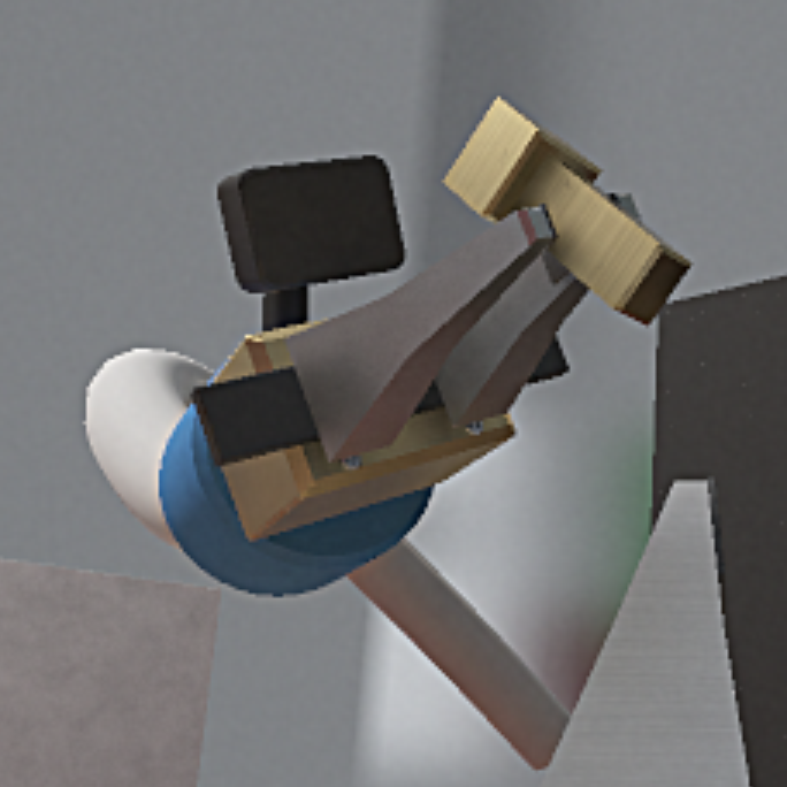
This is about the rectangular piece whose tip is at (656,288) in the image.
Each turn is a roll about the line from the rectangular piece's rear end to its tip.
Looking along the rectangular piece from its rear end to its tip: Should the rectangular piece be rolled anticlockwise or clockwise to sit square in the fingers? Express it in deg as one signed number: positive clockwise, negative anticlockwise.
+31
